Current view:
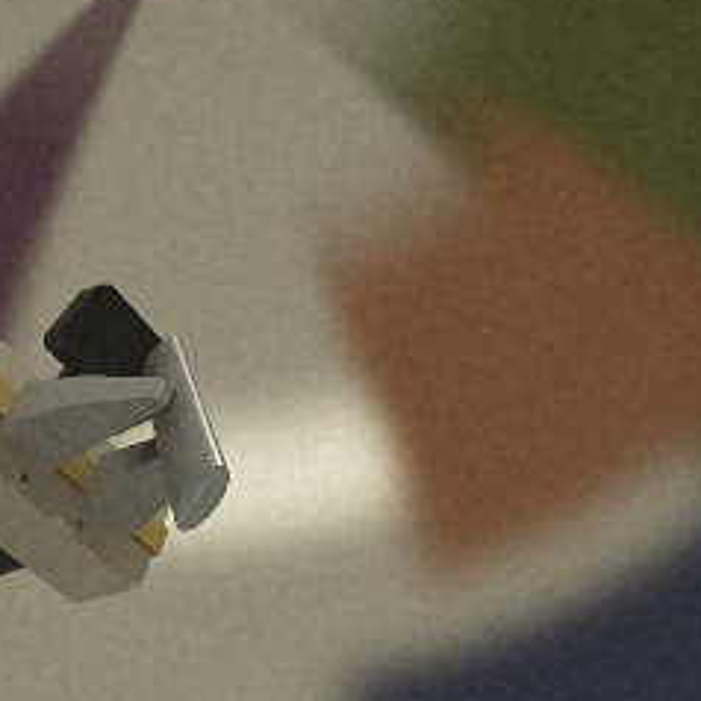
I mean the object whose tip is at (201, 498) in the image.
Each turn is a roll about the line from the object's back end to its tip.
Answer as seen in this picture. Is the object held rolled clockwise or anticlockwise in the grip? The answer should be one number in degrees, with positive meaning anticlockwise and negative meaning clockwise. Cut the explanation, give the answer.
18
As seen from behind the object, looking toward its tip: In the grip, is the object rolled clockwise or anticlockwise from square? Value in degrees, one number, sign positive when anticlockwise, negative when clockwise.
-18
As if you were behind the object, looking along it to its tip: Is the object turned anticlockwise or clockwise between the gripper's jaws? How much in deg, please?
Clockwise, 18 deg
